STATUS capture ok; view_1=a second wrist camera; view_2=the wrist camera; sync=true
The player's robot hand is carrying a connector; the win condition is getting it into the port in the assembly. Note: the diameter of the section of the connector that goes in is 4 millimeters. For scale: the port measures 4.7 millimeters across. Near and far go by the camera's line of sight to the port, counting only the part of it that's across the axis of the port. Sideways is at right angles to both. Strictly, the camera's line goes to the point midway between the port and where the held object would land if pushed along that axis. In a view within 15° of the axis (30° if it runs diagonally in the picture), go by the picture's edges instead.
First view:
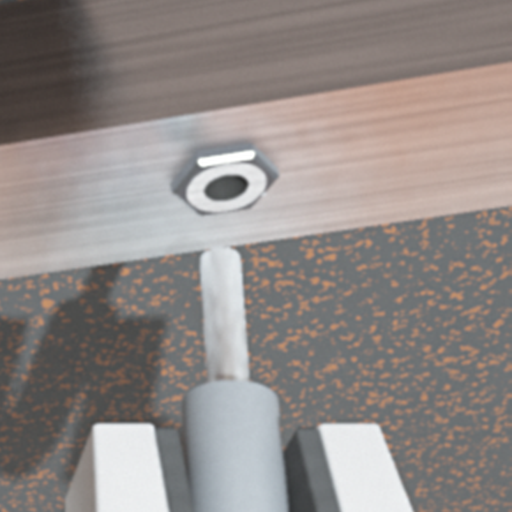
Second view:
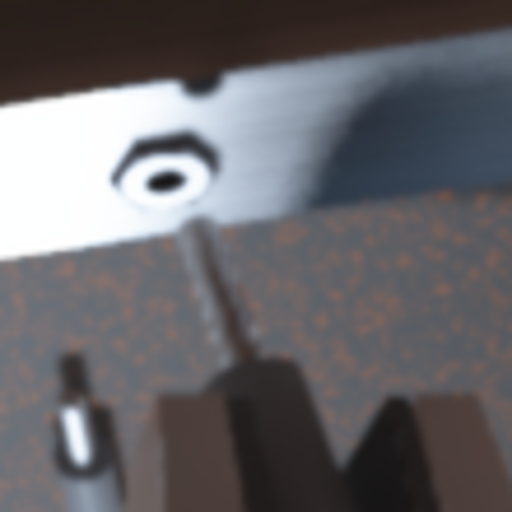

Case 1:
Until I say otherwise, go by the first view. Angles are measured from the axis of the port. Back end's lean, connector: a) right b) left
b

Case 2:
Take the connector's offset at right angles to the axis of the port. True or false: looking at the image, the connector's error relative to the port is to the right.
False

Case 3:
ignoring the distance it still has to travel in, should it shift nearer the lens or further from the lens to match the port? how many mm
nearer the lens, 2 mm

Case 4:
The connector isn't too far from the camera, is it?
Yes, it is.

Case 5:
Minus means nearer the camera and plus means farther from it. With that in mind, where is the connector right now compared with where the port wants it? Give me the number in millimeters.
+2 mm
